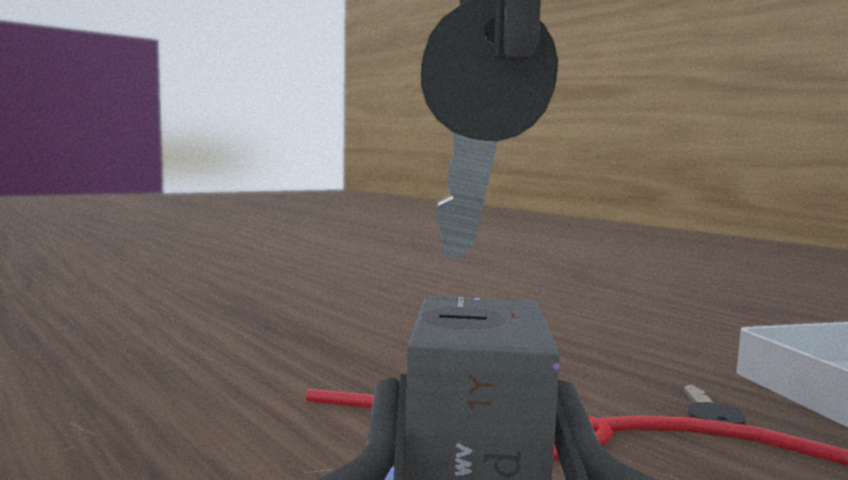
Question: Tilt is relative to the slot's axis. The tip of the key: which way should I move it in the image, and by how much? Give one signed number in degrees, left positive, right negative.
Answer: -10°

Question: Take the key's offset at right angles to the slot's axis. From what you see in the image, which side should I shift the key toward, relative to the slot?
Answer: The right

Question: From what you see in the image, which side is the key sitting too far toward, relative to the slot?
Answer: The left

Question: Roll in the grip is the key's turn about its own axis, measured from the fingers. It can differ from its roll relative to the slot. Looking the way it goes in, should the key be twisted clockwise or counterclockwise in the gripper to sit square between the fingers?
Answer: It should be twisted counterclockwise in the gripper.

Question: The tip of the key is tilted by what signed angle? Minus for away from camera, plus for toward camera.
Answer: -12°

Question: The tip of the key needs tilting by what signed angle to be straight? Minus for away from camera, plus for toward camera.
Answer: +12°

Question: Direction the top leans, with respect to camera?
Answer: Toward the camera.

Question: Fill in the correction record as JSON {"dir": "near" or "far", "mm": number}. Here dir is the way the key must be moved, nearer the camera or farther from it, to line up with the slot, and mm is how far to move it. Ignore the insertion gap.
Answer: {"dir": "near", "mm": 8.5}

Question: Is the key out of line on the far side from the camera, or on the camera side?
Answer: On the far side from the camera, 8.5 mm.

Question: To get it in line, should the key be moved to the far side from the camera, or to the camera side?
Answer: To the camera side, 8.5 mm.
